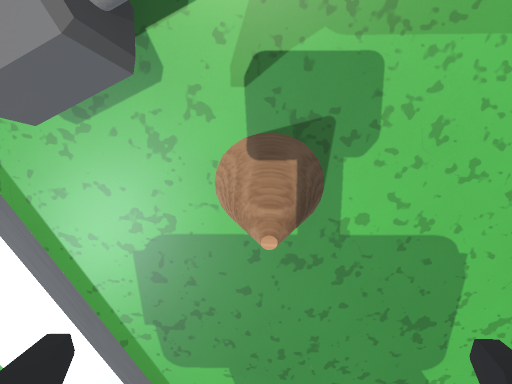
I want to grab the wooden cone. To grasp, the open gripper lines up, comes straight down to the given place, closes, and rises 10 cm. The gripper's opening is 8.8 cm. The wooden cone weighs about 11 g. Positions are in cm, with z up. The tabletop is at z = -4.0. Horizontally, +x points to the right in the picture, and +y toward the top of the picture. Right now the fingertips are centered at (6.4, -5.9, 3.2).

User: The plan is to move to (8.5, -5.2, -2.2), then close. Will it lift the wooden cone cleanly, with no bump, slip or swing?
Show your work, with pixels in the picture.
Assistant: Open fingertips: (201, 202) and (471, 203)
Their height above the table: 1.8 cm
Way in: clear.
The fingers overlap it by 2.1 cm from their tips.
Width at the pads: 2.4 cm
Once gripped, the pads press on it about 25° from head-on.
Weight: about 11 g
Center of mass: (269, 198), 0.2 cm horizontally from the middle of where it's gripped
The pads can hold that.
Answer: Yes.
